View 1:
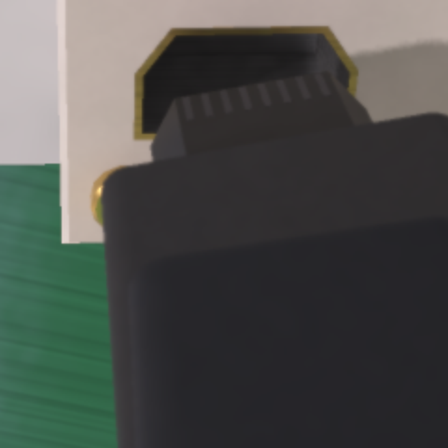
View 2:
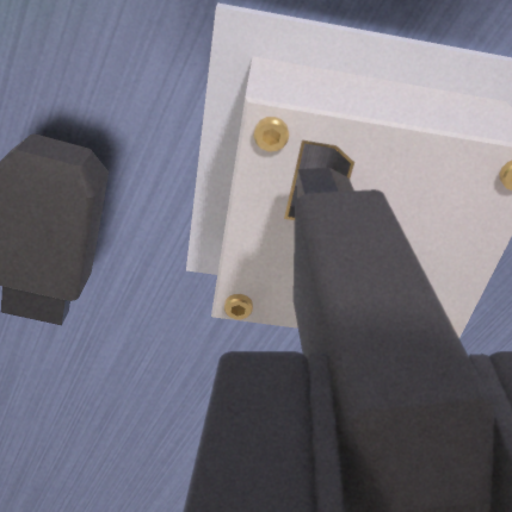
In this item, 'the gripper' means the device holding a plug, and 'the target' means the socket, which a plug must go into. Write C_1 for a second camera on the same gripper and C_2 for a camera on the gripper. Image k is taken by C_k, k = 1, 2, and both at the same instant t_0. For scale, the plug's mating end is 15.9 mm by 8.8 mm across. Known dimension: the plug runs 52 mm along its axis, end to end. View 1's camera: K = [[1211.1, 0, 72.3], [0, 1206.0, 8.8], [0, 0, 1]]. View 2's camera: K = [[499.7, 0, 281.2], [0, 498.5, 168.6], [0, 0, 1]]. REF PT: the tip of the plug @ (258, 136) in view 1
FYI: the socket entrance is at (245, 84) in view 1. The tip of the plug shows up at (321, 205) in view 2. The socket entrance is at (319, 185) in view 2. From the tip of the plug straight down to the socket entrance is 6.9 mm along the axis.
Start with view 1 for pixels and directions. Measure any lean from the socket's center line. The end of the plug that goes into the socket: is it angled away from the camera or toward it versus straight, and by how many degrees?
Away from the camera, 6.5°
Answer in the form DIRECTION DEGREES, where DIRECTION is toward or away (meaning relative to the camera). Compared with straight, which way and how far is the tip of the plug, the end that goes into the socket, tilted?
away 6.5
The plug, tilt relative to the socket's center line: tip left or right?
left
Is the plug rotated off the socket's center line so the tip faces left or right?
left
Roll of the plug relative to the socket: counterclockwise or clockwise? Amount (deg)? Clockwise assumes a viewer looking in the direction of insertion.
counterclockwise, 10.3 degrees
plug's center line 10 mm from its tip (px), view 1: (282, 208)
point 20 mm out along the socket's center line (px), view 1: (288, 252)
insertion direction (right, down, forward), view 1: [-0.01, -0.48, 0.87]
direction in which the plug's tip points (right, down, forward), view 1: [-0.01, -0.38, 0.93]
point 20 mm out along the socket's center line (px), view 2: (328, 254)
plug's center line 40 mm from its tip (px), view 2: (390, 421)
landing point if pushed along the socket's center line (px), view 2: (319, 185)
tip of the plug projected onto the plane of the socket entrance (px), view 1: (245, 85)
